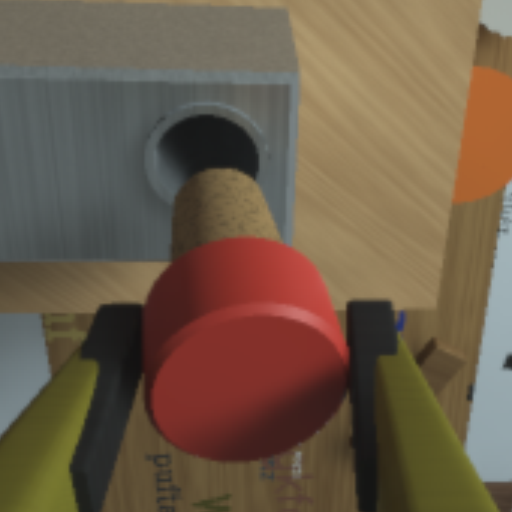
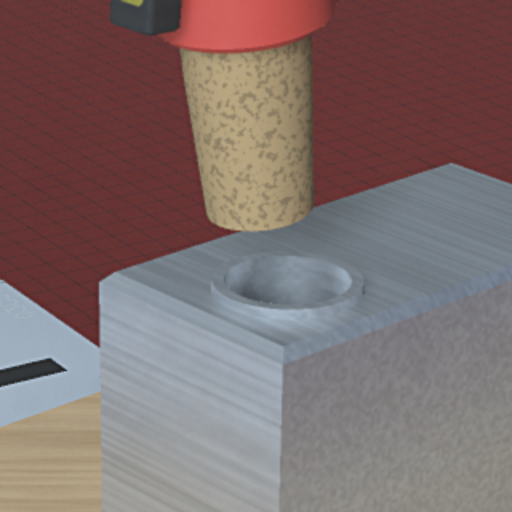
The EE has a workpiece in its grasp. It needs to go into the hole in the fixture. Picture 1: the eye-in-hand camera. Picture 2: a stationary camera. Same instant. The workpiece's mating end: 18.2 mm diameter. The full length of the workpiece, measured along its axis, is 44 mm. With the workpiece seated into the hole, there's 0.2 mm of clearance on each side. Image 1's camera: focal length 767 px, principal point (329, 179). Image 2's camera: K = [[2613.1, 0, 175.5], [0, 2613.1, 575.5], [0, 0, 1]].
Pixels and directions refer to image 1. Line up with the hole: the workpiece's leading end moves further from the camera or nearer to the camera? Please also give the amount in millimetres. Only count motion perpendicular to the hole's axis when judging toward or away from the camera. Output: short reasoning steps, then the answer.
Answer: Image 1: leading end at (219, 208), hole at (207, 162)
Image 2: leading end at (260, 207), hole at (287, 279)
Let g be the gap along the axis, d the offset away from image 1's camera, and s the offset to the right in image 1
s ≈ 2.7 mm
In image 1 it looks 7.6 mm out along the axis: 0.44 g + 0.9 d - 0.02 s = 7.6
In image 2 it looks 10.2 mm out along the axis: 0.93 g + 0.29 d - 0.24 s = 10.2
Solving: g = 10.6 mm, d = 3.3 mm
Answer: nearer, 3.3 mm
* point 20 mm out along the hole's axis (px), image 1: (201, 217)
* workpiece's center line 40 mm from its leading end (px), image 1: (247, 369)
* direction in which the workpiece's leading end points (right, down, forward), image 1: [-0.21, -0.47, 0.86]
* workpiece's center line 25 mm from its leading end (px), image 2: (245, 42)
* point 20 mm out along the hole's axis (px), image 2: (291, 148)
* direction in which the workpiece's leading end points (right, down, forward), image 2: [0.10, 0.84, 0.53]
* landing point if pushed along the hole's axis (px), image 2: (259, 276)
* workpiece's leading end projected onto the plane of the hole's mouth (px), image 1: (220, 180)
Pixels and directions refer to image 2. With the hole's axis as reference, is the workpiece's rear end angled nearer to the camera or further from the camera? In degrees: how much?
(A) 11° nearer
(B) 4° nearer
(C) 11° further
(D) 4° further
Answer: B
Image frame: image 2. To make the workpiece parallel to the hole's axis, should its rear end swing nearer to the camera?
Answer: no
